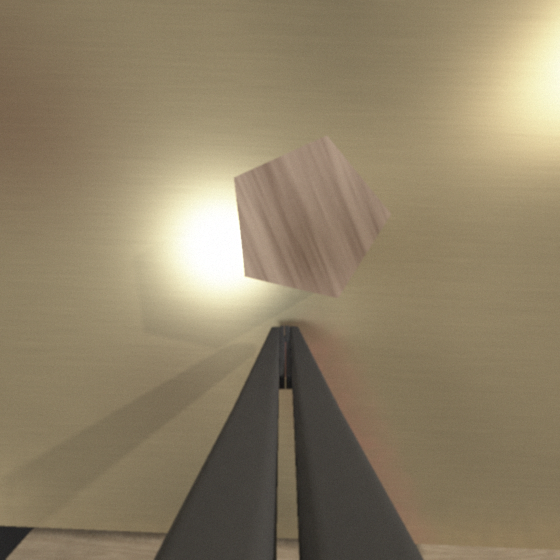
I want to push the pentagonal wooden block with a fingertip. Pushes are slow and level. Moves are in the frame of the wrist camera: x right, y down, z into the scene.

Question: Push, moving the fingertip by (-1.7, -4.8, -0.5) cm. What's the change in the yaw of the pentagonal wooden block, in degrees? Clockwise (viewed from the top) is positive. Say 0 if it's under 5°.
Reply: 33

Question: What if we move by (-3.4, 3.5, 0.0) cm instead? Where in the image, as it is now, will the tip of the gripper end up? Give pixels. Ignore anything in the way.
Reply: (215, 402)

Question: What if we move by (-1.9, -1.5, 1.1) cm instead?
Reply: (248, 299)

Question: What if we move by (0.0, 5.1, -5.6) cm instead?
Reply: (288, 538)
